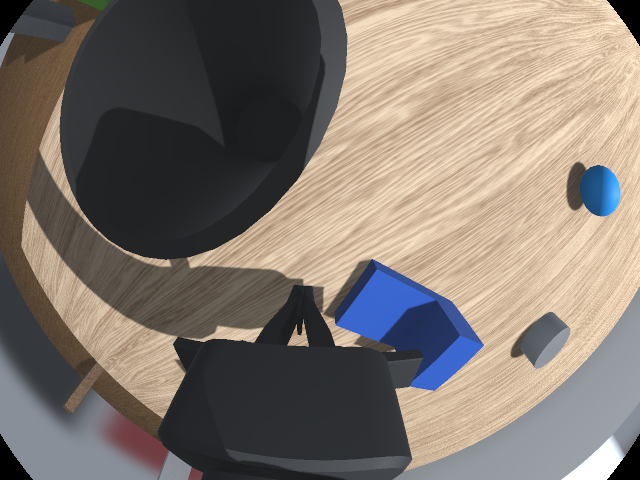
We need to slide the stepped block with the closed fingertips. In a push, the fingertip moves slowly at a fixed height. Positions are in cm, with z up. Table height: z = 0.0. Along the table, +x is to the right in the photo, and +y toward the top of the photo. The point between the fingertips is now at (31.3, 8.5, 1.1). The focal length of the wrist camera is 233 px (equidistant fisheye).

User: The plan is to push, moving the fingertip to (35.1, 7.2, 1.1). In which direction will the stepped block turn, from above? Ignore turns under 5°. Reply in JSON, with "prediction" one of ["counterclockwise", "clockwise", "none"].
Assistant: {"prediction": "none"}
